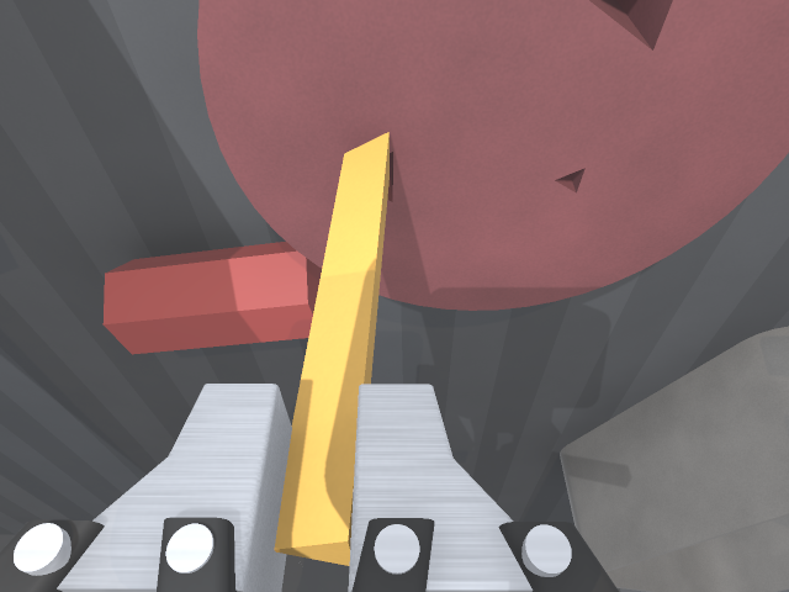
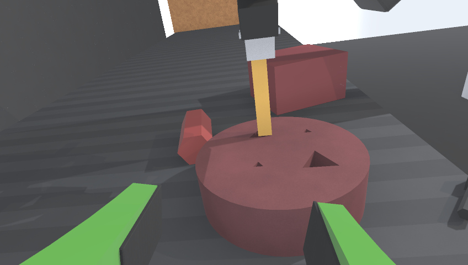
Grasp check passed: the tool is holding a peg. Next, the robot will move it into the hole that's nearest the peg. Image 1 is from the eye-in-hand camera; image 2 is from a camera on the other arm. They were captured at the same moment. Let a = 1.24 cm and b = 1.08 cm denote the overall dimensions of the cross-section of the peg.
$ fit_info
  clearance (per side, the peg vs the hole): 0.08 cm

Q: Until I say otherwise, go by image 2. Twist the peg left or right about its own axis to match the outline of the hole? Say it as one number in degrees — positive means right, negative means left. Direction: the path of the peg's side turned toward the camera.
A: -0.9

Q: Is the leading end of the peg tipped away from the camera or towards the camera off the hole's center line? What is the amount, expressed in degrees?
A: 2.6° towards

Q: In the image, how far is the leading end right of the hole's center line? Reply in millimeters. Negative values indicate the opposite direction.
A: 7.0

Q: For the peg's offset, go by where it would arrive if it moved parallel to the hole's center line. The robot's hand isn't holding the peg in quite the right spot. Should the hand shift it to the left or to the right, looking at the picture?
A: It should shift it to the left.
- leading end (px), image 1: [374, 154]
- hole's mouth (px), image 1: [375, 177]
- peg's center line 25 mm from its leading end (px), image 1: [365, 225]
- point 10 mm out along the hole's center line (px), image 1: [374, 203]
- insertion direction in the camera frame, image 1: [0.00, -0.76, 0.65]
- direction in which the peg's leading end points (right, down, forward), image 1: [0.05, -0.76, 0.65]
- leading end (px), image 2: [265, 133]
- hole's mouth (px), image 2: [257, 135]
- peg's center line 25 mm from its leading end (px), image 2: [262, 108]
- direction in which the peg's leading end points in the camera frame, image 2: [0.12, 0.91, 0.40]
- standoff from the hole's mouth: 0.5 mm
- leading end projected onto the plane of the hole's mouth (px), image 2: [265, 134]
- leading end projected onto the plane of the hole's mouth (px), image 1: [374, 153]

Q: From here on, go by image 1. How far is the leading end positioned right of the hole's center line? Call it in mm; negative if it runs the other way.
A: -0.5

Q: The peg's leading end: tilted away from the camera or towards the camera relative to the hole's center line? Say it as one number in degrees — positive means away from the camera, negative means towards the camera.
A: -0.5

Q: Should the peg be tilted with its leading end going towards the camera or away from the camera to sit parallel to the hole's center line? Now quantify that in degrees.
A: 0.5° away
